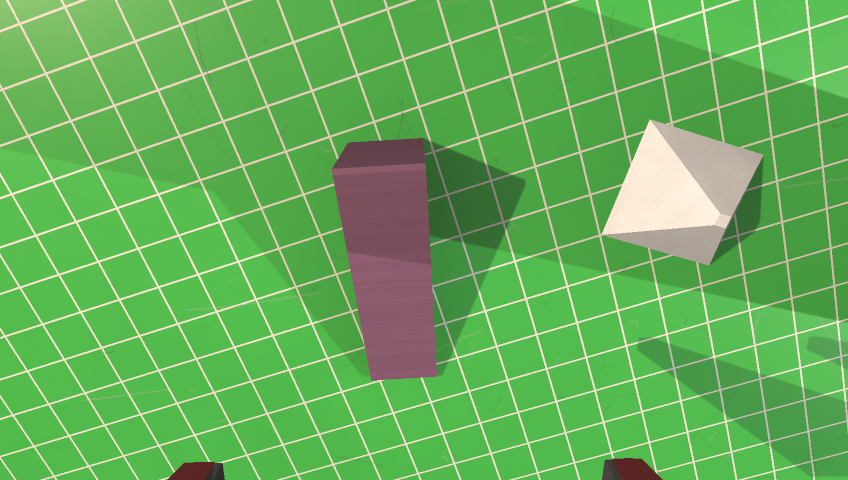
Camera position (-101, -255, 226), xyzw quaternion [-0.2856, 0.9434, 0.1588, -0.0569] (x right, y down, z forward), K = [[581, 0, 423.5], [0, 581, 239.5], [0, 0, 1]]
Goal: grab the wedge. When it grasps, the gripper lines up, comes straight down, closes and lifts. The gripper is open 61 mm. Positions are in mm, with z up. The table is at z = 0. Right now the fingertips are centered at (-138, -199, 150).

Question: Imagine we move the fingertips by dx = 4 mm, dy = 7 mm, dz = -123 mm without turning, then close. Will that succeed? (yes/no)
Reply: yes
